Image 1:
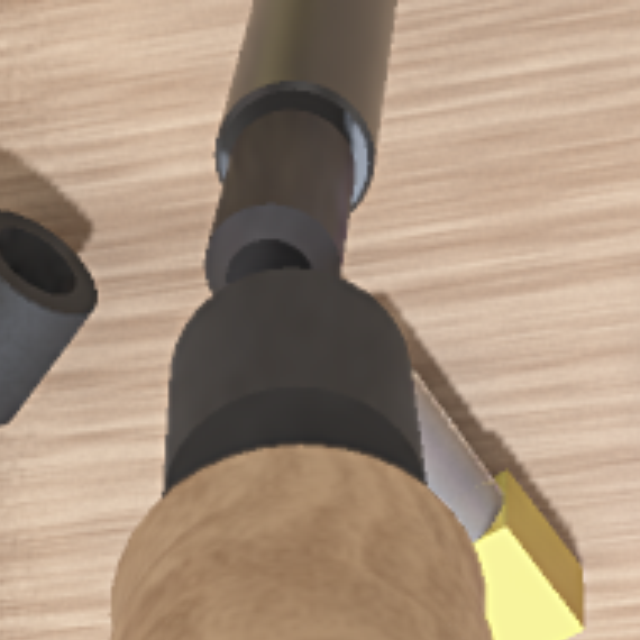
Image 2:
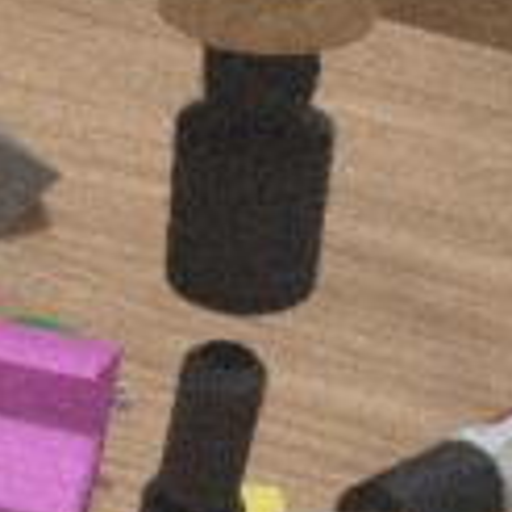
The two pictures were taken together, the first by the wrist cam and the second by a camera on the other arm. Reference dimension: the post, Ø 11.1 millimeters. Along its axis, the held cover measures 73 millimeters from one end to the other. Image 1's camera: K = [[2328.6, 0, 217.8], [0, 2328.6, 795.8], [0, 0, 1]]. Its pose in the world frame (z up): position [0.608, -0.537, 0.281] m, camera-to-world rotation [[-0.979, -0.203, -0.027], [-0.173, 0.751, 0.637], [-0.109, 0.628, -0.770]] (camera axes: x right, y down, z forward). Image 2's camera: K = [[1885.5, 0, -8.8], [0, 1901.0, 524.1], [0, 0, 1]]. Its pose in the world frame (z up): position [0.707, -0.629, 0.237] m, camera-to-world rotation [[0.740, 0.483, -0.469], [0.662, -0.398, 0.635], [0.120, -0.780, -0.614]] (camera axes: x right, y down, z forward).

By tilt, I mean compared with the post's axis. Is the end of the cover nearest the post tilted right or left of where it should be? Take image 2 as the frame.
right

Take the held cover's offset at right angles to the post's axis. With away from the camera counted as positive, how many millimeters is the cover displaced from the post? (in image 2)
4.9 mm

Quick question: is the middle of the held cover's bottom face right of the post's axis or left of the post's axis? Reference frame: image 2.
left
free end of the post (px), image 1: (270, 280)
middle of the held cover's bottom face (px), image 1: (290, 380)
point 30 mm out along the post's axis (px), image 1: (230, 475)
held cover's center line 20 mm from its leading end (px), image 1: (294, 504)
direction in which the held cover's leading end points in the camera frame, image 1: [0.01, -0.59, 0.81]
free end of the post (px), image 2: (228, 354)
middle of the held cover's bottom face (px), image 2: (239, 277)
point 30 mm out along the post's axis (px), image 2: (279, 137)
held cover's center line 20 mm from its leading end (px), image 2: (254, 130)
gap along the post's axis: 8.2 mm
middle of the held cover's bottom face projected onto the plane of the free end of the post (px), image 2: (226, 333)
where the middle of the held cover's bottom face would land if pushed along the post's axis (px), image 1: (299, 331)

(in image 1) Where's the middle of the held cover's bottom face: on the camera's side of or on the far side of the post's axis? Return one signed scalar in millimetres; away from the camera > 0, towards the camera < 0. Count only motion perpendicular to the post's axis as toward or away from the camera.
4.0

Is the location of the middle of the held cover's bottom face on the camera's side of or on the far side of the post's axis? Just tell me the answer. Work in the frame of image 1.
far side
